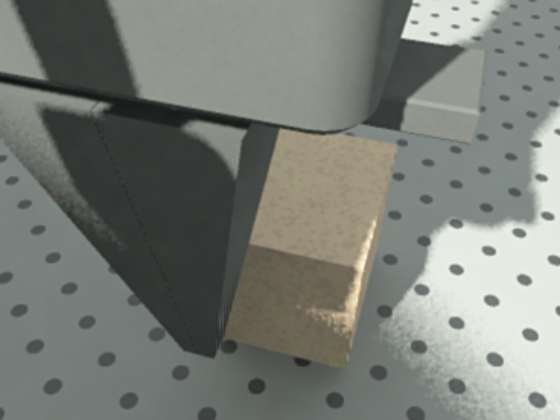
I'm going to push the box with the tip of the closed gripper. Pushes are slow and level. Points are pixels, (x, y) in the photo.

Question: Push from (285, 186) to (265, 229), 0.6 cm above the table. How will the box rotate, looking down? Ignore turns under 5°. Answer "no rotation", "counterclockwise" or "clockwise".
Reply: counterclockwise

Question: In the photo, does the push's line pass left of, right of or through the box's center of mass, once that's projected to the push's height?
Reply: Left of it

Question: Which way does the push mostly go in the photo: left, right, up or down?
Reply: down
